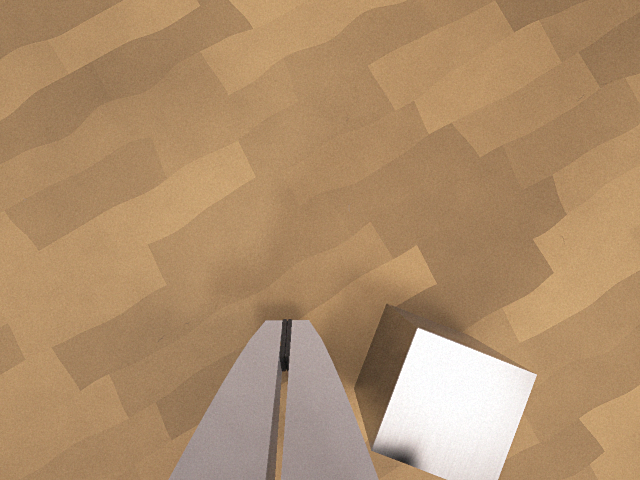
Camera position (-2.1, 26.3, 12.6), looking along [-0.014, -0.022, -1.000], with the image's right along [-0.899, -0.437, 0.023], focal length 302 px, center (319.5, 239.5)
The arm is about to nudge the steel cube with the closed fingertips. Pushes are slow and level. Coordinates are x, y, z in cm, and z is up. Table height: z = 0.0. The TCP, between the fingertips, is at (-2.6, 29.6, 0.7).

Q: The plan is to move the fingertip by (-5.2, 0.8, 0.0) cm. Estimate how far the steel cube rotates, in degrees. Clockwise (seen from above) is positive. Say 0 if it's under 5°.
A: -65

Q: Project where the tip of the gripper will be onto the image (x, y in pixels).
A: (397, 402)

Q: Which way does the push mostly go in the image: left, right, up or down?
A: right
